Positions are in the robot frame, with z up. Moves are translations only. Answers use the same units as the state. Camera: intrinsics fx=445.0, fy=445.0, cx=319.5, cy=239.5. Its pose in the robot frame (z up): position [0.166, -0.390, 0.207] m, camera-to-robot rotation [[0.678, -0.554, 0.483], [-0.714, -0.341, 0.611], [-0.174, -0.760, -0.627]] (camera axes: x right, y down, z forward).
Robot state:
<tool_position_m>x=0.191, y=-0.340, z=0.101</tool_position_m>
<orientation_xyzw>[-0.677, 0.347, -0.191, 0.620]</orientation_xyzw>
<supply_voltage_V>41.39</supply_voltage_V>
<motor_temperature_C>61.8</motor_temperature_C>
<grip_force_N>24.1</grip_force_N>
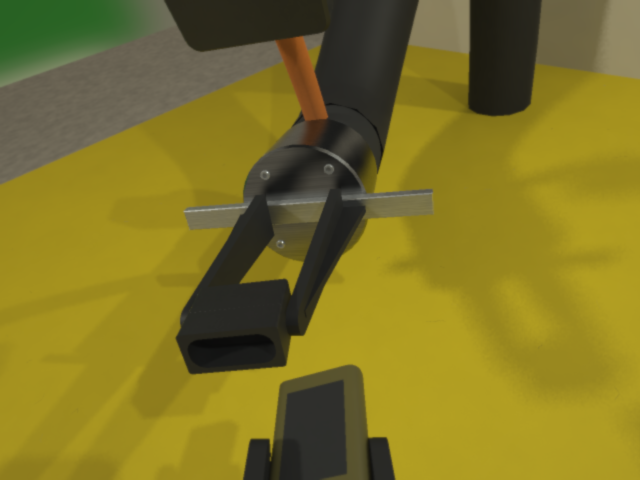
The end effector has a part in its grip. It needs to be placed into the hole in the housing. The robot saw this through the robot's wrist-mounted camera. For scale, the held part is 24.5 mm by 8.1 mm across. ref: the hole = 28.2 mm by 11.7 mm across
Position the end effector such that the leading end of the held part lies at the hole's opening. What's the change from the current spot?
x=-0.010, y=0.030, z=0.001

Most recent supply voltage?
41.39 V
